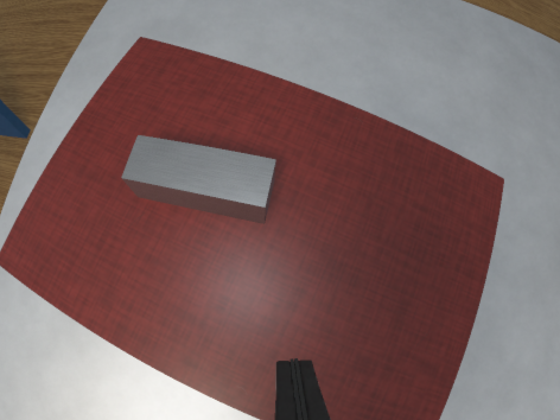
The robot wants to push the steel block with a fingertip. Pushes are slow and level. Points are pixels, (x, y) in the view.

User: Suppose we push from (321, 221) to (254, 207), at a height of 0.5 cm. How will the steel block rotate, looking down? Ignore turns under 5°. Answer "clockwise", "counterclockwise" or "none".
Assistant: none
